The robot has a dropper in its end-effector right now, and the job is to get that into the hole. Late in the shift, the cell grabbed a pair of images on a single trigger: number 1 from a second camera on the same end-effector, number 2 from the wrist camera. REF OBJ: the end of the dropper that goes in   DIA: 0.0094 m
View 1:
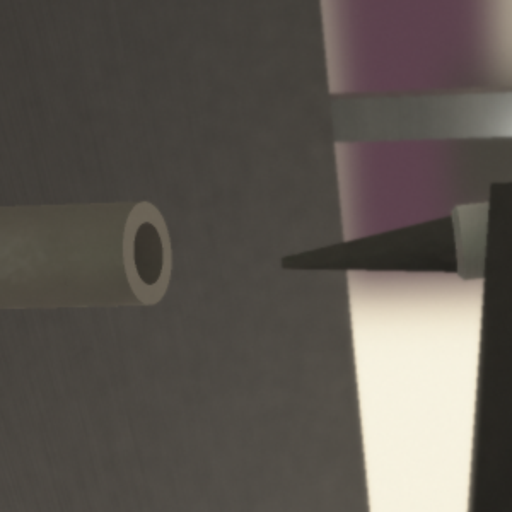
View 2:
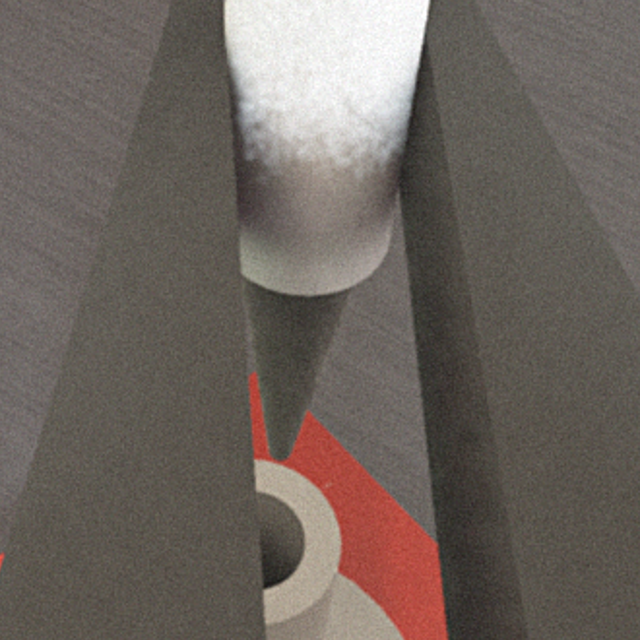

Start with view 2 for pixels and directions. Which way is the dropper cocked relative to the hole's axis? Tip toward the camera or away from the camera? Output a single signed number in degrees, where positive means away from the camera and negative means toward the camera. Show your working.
If it were straight, the dropper would be seen about 27° from end-on
It's seen about 33° from end-on
Its rear end leans 33 - 27 = 6° away from the camera, so its tip points toward the camera
So: -6
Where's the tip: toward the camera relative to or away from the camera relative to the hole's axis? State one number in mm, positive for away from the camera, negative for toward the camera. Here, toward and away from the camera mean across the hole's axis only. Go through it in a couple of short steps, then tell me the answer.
View 2: tip at [280, 451], hole at [251, 539]
View 1: tip at [282, 263], hole at [149, 253]
Let g be the gap along the axis, d the offset away from view 2's camera, and s the offset to the right in view 2
s ≈ 1.7 mm
In view 2 it looks 7.4 mm out along the axis: 0.41 g + 0.91 d - 0.01 s = 7.4
In view 1 it looks 19.5 mm out along the axis: 0.9 g + 0.31 d + 0.3 s = 19.5
Solving: g = 21.7 mm, d = -1.6 mm
So: -1.6
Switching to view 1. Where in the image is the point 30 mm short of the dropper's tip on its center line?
[468, 242]
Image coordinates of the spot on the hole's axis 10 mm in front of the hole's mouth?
[210, 251]
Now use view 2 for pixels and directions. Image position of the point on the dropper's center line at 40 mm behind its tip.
[314, 113]
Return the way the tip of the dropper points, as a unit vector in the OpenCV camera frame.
[0.03, 0.64, 0.77]
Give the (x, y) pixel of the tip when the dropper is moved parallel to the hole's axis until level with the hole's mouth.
[268, 556]
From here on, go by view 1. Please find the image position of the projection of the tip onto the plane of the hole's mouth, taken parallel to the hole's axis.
[150, 267]
